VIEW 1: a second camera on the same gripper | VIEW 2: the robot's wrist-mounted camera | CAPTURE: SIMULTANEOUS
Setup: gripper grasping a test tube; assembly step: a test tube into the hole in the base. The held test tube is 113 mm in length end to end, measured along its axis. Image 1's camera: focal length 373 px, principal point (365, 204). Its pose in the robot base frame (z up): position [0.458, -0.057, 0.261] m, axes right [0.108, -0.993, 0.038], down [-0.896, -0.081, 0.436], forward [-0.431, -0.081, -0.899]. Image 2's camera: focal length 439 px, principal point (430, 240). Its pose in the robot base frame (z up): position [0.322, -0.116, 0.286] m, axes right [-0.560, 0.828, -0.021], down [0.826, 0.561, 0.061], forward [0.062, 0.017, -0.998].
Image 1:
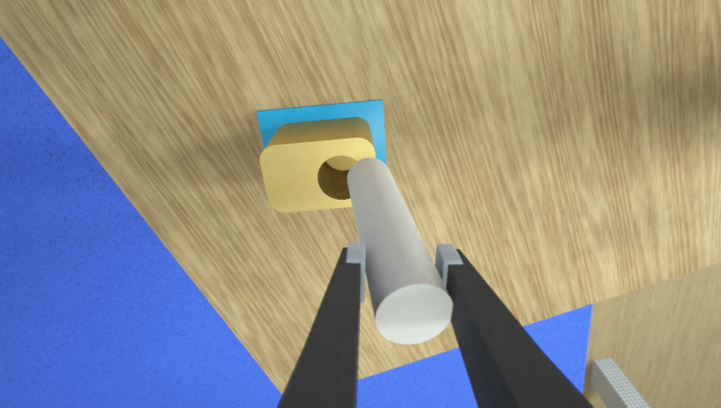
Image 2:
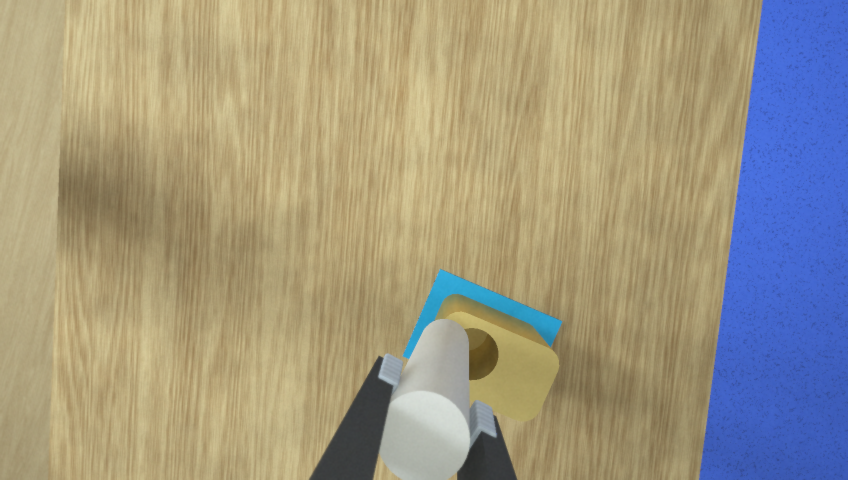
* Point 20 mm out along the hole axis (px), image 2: (474, 367)
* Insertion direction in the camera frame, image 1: [-0.04, -0.44, 0.90]
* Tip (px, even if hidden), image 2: (444, 342)
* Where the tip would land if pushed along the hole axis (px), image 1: (368, 176)
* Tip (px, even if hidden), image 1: (368, 177)
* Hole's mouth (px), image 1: (341, 178)
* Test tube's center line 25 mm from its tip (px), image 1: (374, 196)
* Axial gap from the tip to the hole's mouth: 2 mm
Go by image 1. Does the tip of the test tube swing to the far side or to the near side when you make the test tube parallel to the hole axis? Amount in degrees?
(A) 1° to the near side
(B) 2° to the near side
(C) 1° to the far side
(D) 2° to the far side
D
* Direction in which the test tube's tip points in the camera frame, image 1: [-0.12, -0.46, 0.88]
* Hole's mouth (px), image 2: (471, 354)
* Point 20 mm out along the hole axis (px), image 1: (340, 192)
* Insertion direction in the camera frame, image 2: [0.02, -0.06, 1.00]
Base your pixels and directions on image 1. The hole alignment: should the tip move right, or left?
Left
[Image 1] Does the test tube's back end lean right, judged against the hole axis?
Yes
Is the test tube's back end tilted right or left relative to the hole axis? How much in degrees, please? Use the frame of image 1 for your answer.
5° right
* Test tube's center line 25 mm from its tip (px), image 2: (441, 355)
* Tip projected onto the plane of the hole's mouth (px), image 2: (444, 341)
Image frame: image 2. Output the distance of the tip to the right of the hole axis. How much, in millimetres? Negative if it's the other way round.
-14
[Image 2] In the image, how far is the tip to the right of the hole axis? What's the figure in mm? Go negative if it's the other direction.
-14
